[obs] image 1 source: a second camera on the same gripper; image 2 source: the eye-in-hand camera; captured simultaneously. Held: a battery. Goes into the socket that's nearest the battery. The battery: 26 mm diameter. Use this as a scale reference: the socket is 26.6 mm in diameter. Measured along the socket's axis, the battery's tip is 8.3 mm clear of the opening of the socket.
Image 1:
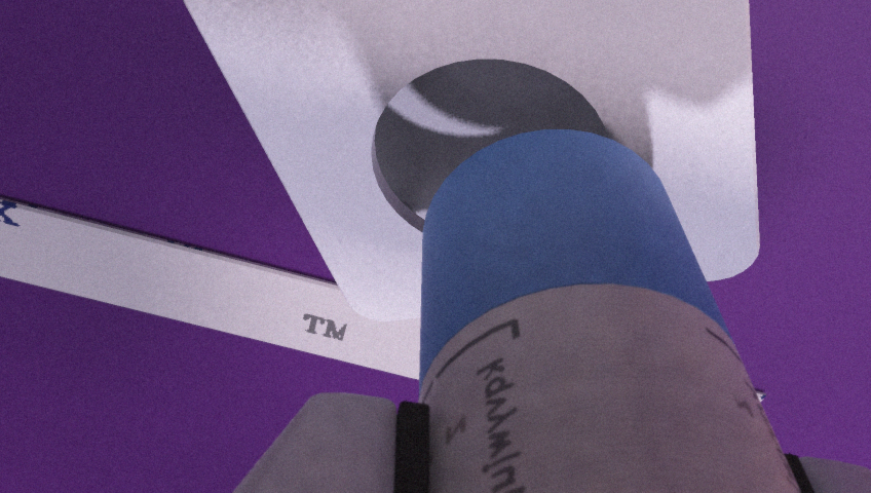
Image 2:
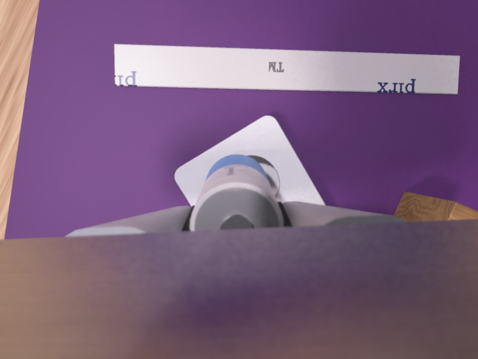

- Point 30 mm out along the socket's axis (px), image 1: (467, 383)

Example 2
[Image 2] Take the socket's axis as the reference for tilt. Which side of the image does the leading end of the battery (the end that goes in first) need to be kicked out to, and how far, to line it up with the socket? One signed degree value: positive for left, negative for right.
4°

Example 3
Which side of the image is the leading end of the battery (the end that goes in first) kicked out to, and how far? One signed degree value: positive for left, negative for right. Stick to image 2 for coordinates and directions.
-4°
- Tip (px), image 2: (236, 184)

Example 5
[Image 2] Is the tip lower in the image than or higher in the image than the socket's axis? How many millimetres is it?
1.0 mm higher
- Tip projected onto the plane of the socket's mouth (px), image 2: (235, 182)
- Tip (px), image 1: (546, 237)
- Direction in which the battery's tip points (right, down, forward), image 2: [0.00, -0.23, 0.97]

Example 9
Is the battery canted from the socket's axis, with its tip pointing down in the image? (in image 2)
No

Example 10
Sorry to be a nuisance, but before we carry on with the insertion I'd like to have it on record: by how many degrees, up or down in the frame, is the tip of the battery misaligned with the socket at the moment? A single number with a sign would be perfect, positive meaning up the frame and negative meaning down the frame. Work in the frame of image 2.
+8°
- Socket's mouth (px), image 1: (489, 165)
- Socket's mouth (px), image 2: (251, 184)
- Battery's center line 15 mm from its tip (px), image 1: (565, 335)
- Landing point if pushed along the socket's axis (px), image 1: (546, 188)

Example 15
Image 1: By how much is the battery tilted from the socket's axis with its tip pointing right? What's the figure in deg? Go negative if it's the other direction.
-6

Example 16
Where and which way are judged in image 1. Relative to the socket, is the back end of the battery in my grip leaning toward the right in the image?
Yes

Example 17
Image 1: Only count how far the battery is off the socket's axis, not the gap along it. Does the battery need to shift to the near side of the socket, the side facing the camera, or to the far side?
near

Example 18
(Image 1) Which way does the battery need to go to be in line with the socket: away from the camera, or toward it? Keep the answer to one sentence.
It needs to go toward the camera.
